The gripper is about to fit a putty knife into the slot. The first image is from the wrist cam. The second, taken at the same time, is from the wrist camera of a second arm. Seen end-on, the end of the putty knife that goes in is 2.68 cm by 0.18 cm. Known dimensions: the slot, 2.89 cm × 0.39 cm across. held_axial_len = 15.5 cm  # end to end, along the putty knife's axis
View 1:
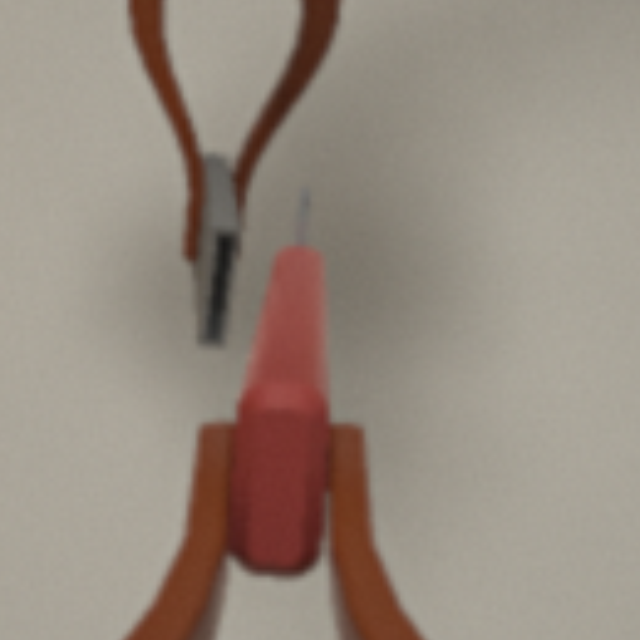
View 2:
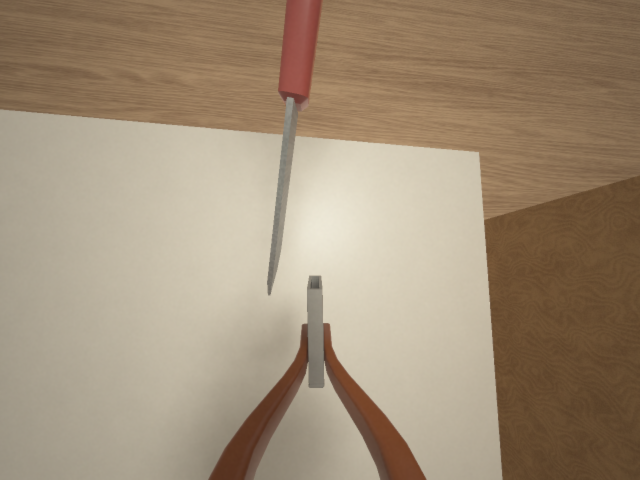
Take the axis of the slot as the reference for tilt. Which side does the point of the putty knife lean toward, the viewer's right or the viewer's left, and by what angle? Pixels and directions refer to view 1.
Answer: The viewer's right, 4.8°
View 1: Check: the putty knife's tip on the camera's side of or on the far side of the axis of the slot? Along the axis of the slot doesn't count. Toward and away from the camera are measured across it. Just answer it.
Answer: Camera's side
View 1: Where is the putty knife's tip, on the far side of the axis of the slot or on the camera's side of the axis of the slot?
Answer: Camera's side
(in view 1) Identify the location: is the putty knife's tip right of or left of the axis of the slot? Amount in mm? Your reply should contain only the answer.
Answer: Right, 21 mm
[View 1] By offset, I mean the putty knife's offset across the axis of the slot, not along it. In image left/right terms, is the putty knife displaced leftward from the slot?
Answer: No
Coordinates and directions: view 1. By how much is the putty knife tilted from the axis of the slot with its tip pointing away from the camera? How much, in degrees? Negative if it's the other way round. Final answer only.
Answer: 21.4
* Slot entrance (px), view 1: [219, 288]
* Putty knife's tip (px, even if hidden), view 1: [303, 242]
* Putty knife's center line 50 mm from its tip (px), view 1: [299, 281]
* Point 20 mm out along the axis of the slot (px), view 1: [225, 336]
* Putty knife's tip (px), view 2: [272, 281]
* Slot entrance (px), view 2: [314, 281]
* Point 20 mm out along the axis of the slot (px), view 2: [314, 240]
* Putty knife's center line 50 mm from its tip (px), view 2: [287, 157]
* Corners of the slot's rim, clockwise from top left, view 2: [311, 276], [318, 275], [319, 288], [310, 288]
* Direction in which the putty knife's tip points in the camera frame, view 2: [-0.17, 0.92, 0.35]
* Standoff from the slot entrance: 4 mm
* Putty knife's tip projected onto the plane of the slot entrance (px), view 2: [273, 289]
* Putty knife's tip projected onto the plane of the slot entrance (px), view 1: [301, 235]
